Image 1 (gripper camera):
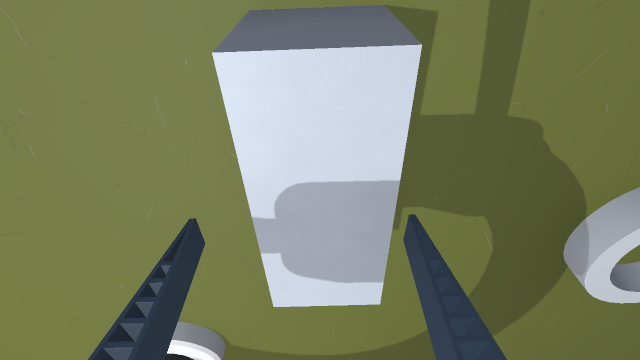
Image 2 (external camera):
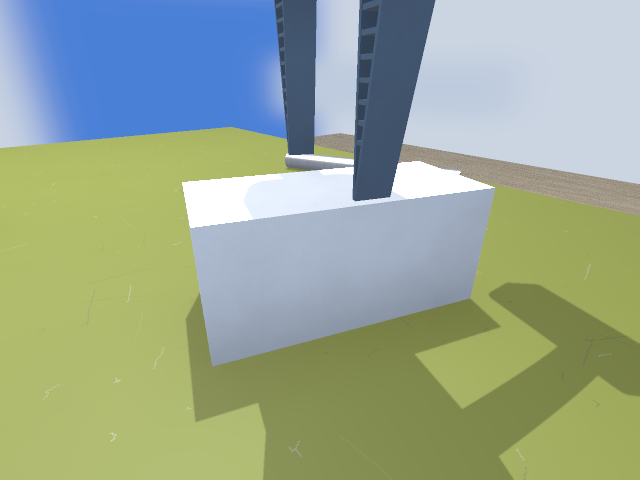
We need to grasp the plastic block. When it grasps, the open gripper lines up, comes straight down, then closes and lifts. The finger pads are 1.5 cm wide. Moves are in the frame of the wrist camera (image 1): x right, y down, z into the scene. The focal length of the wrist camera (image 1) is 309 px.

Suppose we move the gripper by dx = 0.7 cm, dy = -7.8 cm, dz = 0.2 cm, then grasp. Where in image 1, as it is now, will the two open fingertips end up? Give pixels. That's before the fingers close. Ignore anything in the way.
(219, 38) and (421, 34)

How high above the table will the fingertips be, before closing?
1.5 cm

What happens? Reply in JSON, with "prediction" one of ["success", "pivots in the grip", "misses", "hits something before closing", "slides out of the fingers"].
{"prediction": "success"}

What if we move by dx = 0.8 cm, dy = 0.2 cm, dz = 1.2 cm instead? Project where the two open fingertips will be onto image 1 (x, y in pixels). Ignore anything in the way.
(229, 232) and (416, 228)

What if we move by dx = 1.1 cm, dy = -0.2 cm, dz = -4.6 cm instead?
(173, 251) and (498, 245)

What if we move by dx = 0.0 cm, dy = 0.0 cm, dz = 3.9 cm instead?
(229, 219) and (385, 216)

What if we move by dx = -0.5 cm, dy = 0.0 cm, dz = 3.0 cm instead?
(213, 221) and (378, 218)
